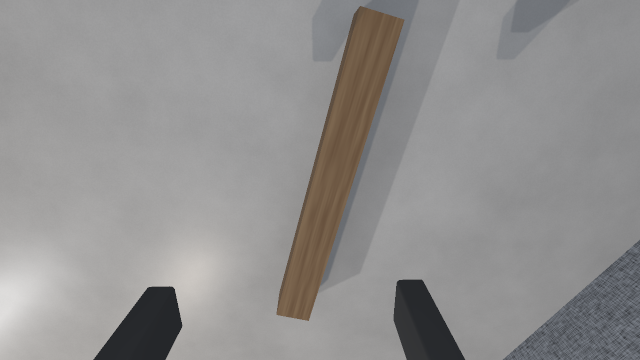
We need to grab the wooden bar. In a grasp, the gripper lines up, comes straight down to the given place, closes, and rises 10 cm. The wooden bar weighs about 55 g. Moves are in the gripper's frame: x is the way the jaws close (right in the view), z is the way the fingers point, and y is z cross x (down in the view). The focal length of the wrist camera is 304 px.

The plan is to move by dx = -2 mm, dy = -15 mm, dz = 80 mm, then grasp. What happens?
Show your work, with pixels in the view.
Open fingertips: (226, 187) and (357, 184)
Their height above the table: 14 mm
Way in: clear.
The fingers overlap it by 8 mm from their tips.
Width at the pads: 24 mm
Once gripped, the pads press on it about 5° from head-on.
Weight: about 55 g
Center of mass: (328, 184), 2 mm horizontally from the middle of where it's gripped
The pads can hold that.
Answer: It's held firmly, and lifts cleanly.
